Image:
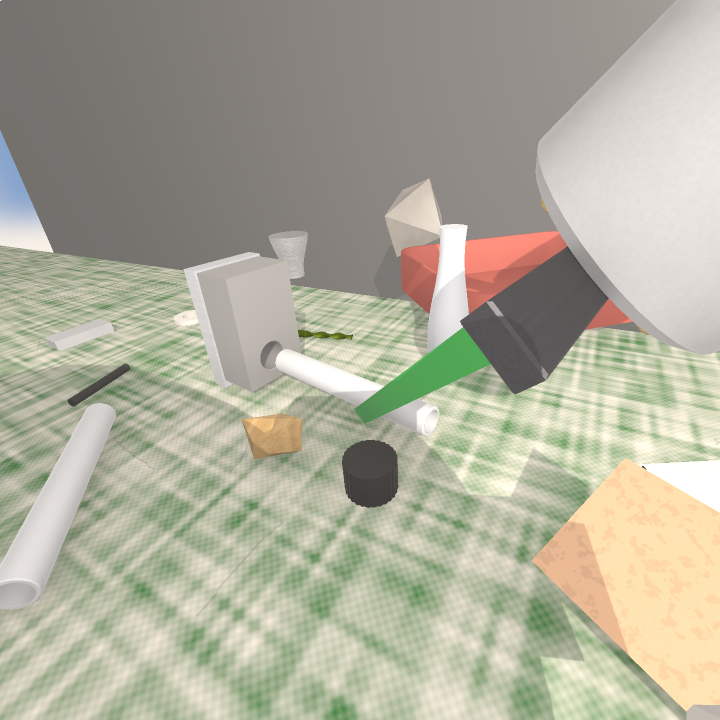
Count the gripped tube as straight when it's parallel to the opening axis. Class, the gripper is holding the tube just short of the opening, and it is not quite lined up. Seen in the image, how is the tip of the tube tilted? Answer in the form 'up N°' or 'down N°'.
up 2°

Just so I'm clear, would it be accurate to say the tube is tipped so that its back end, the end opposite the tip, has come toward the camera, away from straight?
Yes

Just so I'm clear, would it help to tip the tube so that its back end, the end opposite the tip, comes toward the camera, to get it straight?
No

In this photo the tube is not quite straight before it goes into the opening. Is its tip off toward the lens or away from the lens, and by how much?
Away from the lens, 3°

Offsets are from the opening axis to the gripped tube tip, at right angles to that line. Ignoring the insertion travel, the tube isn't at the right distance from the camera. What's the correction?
Bring it closer to the camera.
